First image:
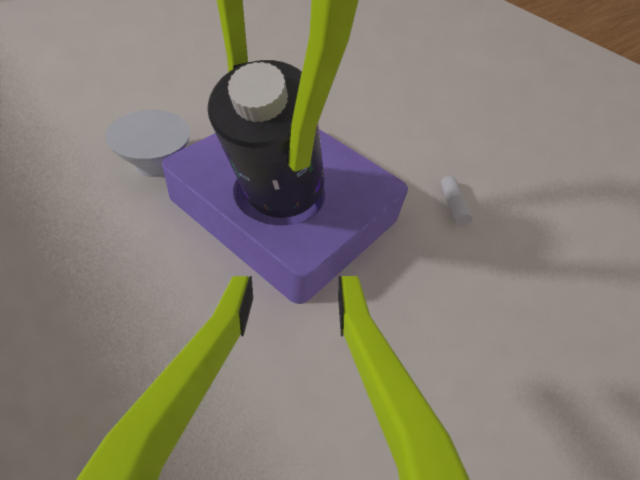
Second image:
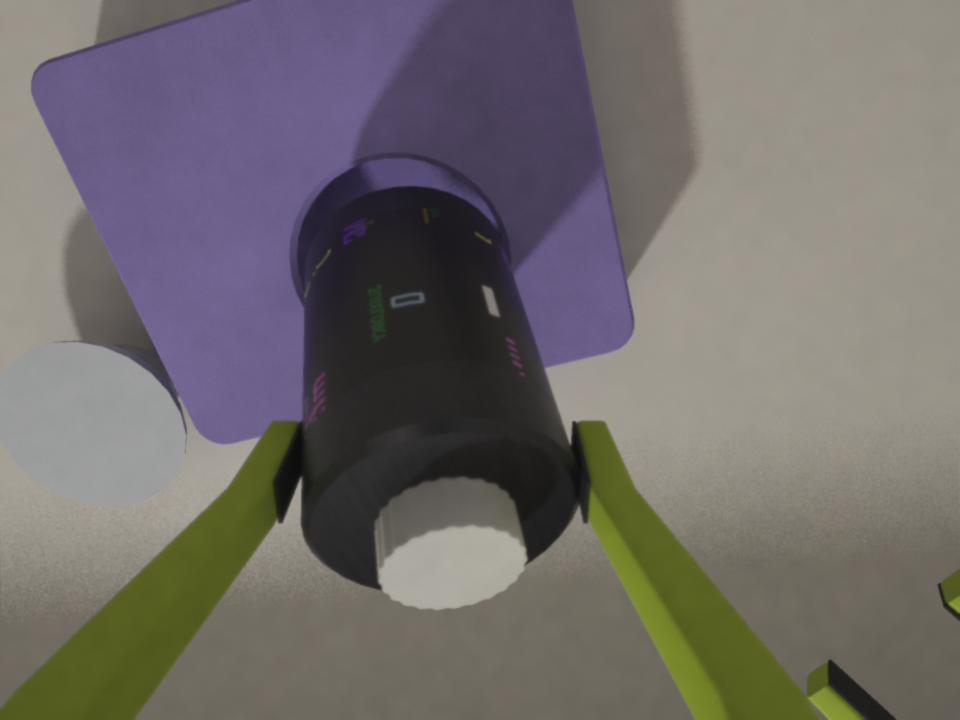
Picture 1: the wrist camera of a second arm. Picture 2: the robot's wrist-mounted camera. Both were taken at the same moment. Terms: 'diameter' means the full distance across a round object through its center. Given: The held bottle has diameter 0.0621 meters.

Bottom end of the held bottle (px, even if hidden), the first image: (284, 182)
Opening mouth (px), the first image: (279, 191)
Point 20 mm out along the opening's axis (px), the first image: (280, 172)
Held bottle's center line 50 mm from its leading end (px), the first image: (273, 144)
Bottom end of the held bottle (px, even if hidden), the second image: (407, 272)
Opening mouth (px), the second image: (400, 266)
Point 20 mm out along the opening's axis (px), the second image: (394, 286)
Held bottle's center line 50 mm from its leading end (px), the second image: (424, 382)
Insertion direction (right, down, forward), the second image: [0.00, -0.41, 0.91]
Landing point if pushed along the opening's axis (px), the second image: (410, 261)
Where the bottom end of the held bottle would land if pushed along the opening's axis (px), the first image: (283, 193)
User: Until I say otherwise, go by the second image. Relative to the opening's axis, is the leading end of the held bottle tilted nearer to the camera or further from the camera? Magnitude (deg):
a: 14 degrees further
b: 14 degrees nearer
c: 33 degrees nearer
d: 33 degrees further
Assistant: b
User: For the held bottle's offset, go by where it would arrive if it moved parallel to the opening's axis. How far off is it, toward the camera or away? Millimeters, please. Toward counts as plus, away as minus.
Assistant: +2.6 mm
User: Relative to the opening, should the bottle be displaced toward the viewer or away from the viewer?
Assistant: Away from the viewer
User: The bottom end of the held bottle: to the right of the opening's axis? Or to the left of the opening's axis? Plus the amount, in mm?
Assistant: Right, 2.5 mm
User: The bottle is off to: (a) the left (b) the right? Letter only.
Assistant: b
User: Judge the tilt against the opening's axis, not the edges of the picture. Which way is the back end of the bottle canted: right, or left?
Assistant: It's canted right.
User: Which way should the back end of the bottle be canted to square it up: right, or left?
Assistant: It should be canted left.
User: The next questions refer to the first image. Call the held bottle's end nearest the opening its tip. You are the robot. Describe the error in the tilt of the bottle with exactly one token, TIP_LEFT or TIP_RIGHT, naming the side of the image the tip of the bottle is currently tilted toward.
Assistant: TIP_RIGHT
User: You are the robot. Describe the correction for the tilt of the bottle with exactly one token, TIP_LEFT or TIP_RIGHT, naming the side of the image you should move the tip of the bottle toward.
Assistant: TIP_LEFT
